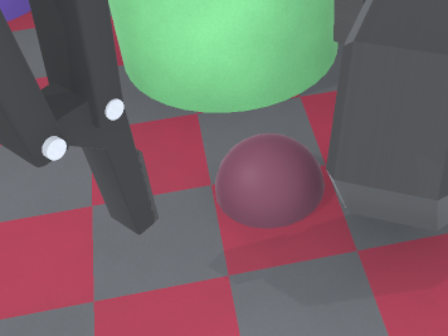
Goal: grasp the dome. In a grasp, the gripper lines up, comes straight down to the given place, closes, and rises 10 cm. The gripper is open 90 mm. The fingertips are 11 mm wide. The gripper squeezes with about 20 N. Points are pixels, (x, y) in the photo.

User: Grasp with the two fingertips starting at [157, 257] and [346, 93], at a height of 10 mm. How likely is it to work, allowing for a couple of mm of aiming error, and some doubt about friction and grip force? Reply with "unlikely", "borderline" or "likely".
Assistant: borderline
